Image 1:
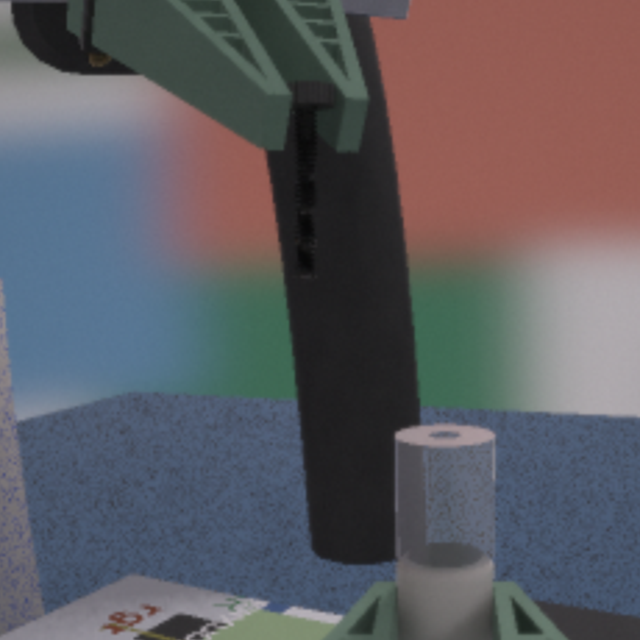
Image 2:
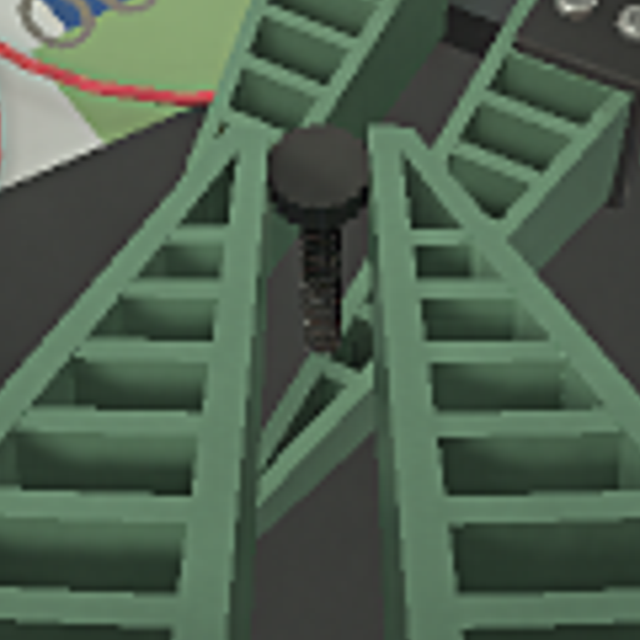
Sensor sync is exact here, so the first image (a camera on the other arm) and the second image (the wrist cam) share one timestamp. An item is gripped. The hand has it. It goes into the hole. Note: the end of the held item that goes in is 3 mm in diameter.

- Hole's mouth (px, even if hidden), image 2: (147,378)
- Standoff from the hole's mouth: 20 mm
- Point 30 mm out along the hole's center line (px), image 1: (444,197)
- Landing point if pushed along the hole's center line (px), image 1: (309,436)
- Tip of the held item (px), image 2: (322,340)
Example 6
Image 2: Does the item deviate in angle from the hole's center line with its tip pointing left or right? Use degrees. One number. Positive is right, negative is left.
+1
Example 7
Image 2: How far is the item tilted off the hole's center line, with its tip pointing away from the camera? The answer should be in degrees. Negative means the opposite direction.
+1
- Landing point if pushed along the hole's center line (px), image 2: (321,452)
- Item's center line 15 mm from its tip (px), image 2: (320,239)
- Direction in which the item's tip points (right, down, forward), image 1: [-0.01, 0.99, 0.15]
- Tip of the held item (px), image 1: (305,279)
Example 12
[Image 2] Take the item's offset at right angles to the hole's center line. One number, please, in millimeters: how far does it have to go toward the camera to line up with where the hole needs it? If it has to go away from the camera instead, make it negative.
-9 mm
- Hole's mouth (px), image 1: (444,435)
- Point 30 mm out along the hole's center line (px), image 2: (118,191)
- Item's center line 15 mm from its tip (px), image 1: (305,159)
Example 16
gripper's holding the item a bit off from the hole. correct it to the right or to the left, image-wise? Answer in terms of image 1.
to the right
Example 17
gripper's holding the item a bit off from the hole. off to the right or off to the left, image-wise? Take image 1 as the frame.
to the left
